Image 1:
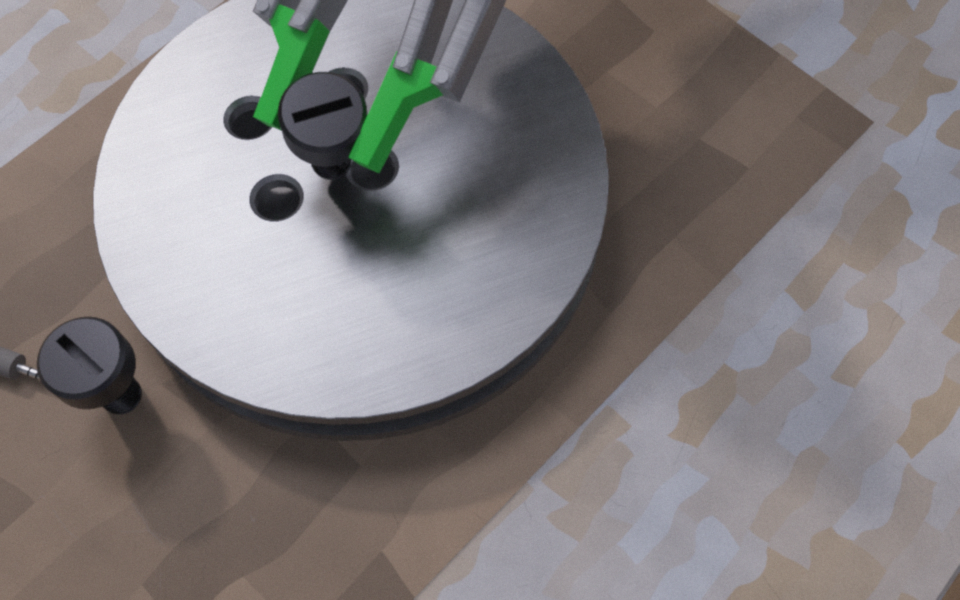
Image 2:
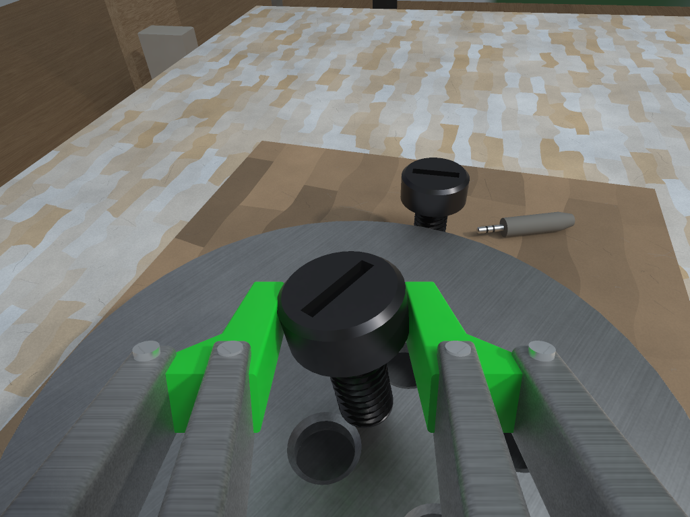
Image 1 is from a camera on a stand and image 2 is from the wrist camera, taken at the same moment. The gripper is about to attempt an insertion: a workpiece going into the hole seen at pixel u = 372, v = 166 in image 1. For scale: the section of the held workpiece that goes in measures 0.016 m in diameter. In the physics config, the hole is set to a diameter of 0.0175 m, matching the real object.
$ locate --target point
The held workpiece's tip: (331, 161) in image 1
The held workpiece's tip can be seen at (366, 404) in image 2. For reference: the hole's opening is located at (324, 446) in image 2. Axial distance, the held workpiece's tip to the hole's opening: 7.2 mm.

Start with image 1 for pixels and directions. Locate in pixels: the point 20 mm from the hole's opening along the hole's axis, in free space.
(366, 139)
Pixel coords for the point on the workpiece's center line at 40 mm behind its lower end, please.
(323, 116)
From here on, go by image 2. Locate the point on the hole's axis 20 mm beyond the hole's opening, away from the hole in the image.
(319, 409)
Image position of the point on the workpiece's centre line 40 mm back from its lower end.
(342, 303)
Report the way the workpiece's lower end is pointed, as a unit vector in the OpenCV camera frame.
[0.17, 0.79, 0.59]
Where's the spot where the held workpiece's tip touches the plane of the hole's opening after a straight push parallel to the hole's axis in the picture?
(366, 417)
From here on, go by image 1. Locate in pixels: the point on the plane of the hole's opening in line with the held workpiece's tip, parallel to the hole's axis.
(333, 171)
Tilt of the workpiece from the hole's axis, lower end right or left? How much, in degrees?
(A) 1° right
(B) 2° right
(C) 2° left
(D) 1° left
C
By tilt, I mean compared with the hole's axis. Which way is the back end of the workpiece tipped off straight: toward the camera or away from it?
The back end is tipped toward the camera.
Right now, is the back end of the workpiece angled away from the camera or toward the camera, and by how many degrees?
Toward the camera, 9 degrees
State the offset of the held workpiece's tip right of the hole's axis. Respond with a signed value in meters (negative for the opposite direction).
-0.0149
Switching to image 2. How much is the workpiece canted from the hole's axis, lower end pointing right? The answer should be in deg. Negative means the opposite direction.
7
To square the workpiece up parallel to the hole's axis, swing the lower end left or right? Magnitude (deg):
left, 7°
